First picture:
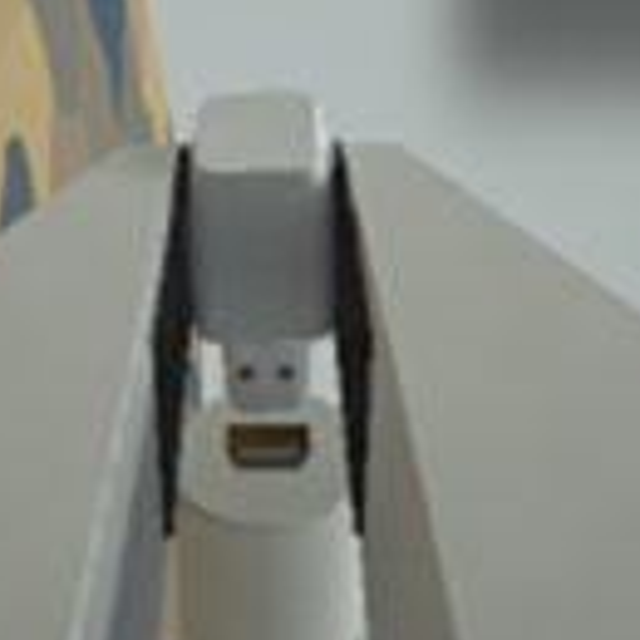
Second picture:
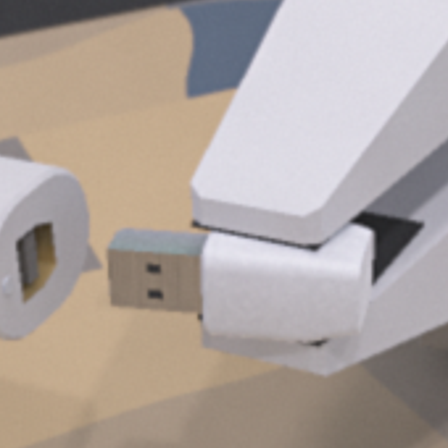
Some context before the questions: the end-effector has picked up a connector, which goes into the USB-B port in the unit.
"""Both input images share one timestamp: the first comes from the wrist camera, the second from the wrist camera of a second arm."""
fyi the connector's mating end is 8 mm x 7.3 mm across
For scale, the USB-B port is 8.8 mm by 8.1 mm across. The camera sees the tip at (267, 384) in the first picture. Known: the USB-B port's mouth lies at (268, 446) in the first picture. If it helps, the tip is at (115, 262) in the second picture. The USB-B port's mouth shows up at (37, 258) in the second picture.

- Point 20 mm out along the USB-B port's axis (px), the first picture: (267, 272)
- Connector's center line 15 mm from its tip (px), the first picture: (262, 269)
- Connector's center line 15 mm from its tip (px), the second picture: (238, 272)
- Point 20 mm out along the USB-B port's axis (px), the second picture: (181, 289)
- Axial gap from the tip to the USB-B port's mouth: 9.5 mm
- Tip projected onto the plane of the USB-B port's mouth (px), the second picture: (49, 248)
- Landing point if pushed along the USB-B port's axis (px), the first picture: (267, 463)
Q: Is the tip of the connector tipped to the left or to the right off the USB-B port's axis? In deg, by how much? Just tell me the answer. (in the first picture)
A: Right, 1 degree
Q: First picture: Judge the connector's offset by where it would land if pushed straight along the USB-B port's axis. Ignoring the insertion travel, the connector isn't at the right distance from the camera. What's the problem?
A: It's too close to the camera.
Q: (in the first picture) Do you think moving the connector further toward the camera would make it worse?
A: Yes
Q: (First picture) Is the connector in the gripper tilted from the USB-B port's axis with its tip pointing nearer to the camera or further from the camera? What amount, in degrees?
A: Further, 15 degrees
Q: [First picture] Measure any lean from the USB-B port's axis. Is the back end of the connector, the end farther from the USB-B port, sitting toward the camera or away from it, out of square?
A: Toward the camera
